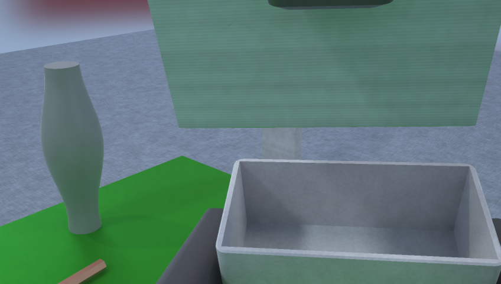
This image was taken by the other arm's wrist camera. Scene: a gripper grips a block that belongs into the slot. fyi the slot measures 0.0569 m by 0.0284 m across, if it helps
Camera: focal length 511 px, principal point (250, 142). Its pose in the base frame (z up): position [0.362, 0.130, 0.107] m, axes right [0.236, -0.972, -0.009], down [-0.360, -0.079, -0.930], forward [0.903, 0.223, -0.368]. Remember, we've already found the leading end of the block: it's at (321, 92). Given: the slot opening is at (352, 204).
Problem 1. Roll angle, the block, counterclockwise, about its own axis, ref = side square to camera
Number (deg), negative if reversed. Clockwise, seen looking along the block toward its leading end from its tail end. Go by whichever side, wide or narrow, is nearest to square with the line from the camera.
0
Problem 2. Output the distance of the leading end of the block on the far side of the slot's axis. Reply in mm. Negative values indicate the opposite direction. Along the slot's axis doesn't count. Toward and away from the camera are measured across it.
-1.4
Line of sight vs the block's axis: 54°
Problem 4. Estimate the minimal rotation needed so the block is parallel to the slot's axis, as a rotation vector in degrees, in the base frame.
[0, 3, 0]
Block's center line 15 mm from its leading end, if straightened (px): (321, 19)
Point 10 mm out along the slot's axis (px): (354, 171)
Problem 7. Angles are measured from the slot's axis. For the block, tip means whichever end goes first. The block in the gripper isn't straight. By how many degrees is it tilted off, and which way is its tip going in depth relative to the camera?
3°, tip away from the camera
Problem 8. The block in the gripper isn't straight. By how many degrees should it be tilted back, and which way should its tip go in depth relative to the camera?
3°, tip toward the camera
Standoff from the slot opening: 31.4 mm
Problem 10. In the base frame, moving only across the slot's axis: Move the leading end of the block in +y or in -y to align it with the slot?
-y
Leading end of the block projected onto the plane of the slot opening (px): (320, 206)
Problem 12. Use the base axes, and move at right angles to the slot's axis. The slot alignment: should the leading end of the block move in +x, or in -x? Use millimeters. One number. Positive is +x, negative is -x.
1.8
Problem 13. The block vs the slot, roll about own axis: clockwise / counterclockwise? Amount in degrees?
Counterclockwise, 1°
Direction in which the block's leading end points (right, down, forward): [0.10, 0.75, 0.66]
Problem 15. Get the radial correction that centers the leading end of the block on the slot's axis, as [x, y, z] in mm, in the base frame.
[1.8, -7.1, 0.6]
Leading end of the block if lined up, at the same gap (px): (359, 88)
